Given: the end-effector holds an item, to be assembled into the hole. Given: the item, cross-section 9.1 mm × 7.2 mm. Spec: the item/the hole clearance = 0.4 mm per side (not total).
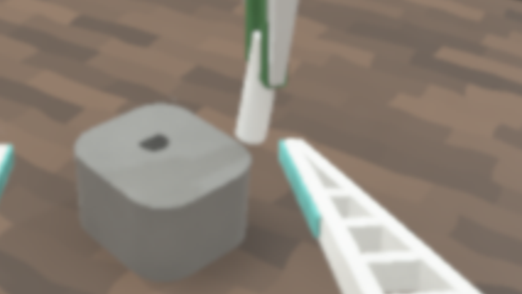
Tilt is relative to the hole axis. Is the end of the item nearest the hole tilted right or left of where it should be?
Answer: left
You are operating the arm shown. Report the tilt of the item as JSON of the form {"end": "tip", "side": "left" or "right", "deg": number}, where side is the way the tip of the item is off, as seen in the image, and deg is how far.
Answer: {"end": "tip", "side": "left", "deg": 6}
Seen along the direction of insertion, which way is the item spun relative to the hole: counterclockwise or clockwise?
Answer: It's spun clockwise.
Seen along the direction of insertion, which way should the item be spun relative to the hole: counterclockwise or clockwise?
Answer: It should be spun counterclockwise.
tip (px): (250, 135)
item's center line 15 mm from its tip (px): (258, 94)
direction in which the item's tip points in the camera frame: [-0.11, 0.81, 0.57]
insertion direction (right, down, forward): [-0.01, 0.83, 0.56]
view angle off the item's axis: 56 deg
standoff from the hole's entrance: 3.5 mm
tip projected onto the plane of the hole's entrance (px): (250, 144)
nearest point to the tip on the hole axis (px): (154, 132)
